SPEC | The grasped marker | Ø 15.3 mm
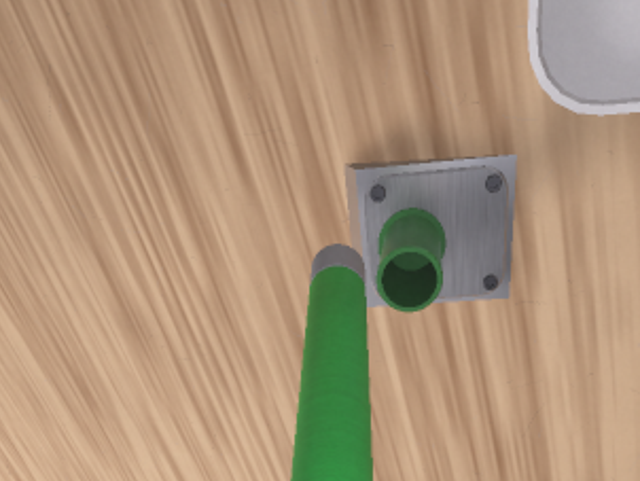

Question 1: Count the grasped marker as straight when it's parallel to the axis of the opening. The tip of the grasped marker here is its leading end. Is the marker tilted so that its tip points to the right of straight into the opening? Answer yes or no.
no

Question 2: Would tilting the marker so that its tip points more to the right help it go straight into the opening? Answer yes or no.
yes

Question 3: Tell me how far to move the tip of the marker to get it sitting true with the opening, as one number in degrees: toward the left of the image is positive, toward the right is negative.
-7°

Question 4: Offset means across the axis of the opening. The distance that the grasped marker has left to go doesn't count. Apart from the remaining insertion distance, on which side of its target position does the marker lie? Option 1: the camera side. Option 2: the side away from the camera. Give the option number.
1

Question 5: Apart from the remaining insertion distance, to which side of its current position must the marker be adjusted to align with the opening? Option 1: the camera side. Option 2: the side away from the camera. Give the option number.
2

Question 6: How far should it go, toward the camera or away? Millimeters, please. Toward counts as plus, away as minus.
-5.5 mm

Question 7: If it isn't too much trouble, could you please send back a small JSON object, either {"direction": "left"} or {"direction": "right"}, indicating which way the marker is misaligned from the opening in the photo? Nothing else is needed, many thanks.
{"direction": "left"}

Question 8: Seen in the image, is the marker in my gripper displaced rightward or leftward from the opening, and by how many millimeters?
Leftward, 21.8 mm

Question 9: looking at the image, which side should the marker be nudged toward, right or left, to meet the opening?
right

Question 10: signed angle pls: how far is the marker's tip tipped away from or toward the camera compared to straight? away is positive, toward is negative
-7°
